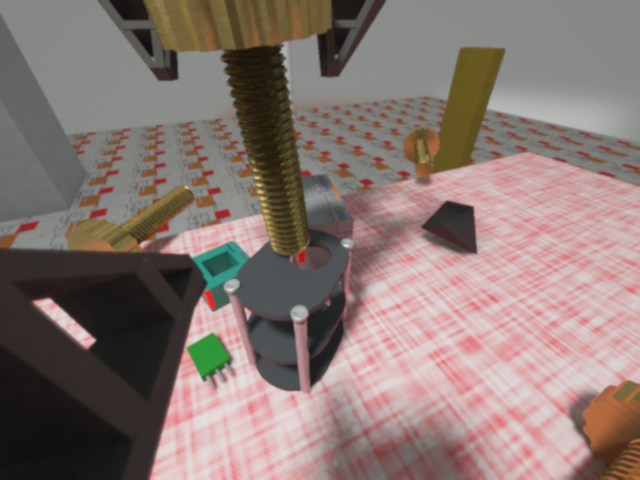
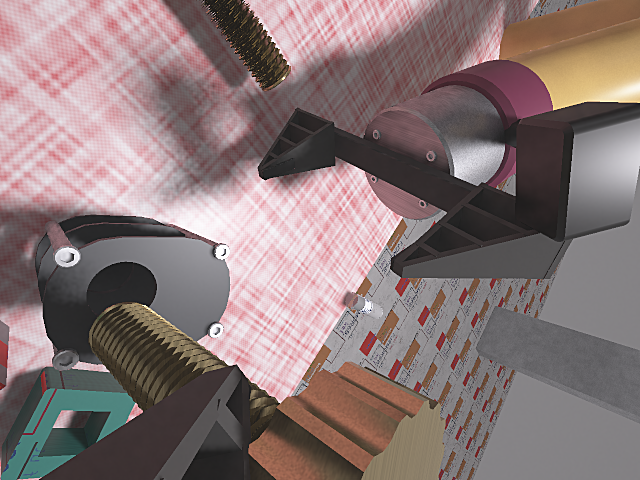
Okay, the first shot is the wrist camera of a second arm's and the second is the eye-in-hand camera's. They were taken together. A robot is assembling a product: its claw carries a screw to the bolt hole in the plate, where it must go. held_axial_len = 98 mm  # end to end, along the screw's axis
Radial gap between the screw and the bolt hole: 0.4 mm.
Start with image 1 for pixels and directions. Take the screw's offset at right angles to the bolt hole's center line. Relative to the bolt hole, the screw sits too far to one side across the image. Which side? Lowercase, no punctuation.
left

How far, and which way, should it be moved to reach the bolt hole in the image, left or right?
9.4 mm right

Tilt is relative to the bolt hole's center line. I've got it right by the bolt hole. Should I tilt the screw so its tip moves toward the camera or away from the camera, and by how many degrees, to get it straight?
Tip toward the camera, 7°

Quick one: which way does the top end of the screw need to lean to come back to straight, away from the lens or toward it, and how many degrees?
Away from the lens, 7°

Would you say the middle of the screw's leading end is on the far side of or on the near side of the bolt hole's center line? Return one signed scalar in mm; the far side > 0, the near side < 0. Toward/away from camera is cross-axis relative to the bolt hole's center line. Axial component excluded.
6.9
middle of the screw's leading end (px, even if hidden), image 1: [290, 242]
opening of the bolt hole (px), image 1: [310, 255]
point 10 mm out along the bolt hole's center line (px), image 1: [309, 238]
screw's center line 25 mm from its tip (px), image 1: [282, 200]
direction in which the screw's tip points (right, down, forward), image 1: [0.07, 0.72, 0.69]
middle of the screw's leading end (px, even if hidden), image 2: [122, 329]
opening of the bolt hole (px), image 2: [123, 291]
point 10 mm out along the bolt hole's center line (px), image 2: [131, 301]
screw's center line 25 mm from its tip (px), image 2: [155, 359]
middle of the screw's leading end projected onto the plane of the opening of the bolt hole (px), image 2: [119, 325]
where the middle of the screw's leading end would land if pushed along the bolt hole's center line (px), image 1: [291, 247]
